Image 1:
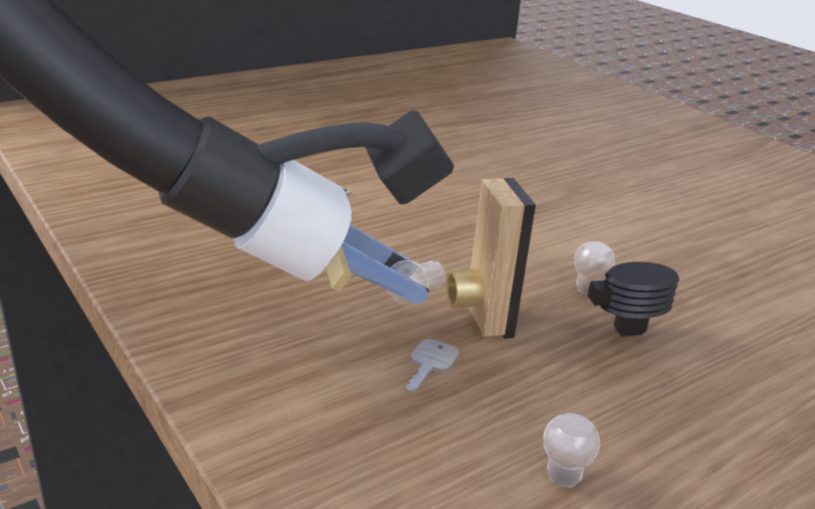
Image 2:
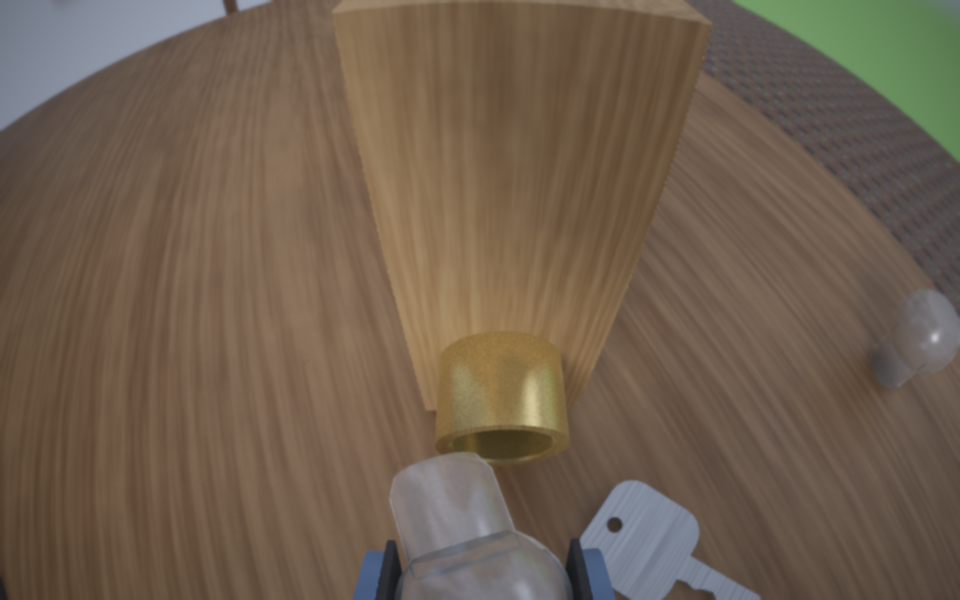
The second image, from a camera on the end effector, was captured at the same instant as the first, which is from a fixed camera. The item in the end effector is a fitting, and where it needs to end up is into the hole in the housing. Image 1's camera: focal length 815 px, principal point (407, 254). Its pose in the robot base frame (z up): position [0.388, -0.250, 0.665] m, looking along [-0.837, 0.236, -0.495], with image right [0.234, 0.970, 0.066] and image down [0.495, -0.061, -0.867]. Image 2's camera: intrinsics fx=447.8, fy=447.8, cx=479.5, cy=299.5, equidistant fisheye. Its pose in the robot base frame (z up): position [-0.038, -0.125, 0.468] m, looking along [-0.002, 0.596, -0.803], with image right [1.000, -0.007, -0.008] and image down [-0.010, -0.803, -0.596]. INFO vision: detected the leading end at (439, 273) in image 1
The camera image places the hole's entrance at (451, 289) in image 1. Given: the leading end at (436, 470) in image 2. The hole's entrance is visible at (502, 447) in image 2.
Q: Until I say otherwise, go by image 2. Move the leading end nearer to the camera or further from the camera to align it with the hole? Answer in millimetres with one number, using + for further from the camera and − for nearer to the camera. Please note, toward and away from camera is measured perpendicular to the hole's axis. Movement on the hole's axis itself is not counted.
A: 5
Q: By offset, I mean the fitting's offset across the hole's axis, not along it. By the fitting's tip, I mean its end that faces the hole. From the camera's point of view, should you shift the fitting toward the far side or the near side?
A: The far side
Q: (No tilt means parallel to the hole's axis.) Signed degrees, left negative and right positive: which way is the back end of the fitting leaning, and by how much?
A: +18°
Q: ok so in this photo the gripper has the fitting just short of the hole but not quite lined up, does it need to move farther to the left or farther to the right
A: farther to the right
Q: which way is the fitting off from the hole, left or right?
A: left
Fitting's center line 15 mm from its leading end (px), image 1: (419, 278)
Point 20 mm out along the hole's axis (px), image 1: (421, 291)
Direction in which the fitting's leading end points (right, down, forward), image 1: [0.85, -0.21, 0.49]
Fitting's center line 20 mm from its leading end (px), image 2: (473, 580)
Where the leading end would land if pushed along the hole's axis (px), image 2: (437, 439)
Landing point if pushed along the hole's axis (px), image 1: (447, 272)
